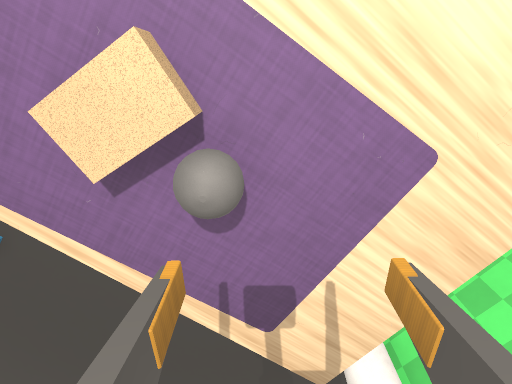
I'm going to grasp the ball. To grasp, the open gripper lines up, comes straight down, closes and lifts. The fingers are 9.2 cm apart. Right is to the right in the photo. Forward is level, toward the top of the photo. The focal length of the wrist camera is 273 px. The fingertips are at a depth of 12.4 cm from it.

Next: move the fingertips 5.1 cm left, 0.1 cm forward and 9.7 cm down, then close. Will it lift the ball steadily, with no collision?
Yes.

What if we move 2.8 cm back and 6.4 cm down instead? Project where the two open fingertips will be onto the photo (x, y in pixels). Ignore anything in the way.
[210, 247] and [340, 245]

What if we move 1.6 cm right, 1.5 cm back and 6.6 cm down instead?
[232, 229] and [365, 227]
